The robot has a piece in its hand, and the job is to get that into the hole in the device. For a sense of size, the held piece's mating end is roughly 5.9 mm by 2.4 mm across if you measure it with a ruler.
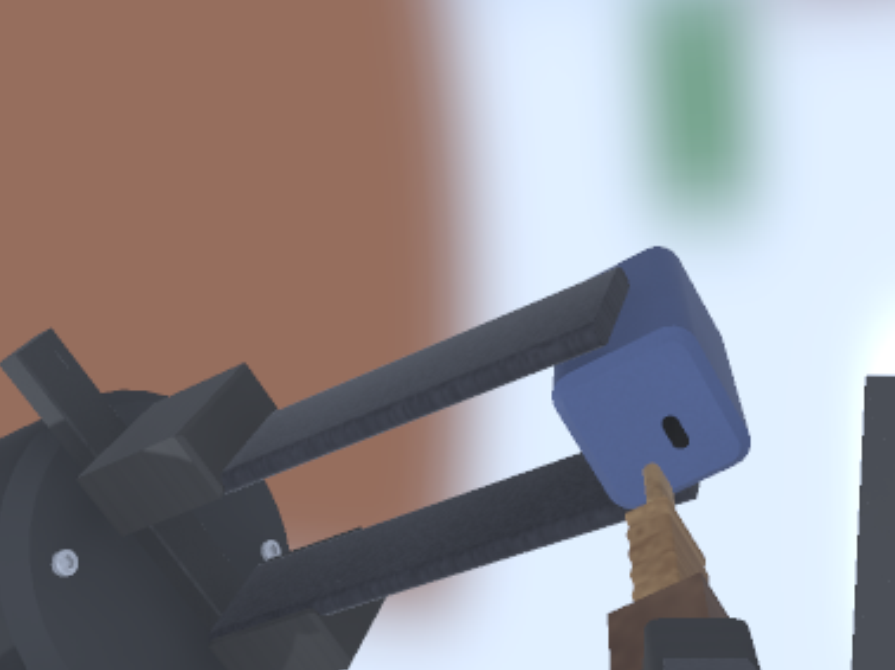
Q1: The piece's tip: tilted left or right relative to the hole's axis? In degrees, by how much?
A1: left, 1°
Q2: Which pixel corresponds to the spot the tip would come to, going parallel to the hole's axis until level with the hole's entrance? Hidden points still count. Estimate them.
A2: (649, 408)
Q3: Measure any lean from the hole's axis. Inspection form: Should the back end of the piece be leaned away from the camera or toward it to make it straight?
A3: The back end should be leaned 3° toward the camera.
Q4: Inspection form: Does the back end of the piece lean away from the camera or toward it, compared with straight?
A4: The back end leans 3° away from the camera.
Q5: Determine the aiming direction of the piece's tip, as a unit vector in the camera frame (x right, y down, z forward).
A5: [0.00, -0.39, 0.92]
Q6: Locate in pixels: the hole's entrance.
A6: (675, 432)
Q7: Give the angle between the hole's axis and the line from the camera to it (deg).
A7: 28°
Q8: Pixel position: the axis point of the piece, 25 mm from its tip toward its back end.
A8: (674, 598)
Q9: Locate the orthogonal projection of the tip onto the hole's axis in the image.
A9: (686, 505)
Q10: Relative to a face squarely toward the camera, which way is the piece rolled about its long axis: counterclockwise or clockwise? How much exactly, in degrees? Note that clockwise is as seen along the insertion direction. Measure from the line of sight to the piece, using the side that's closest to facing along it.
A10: counterclockwise, 21°
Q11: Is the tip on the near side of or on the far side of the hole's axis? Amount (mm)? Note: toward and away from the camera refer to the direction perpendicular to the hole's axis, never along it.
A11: near side, 4.7 mm
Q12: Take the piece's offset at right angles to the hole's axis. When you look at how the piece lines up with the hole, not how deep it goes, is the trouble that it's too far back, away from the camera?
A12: No
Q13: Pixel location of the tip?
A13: (657, 479)
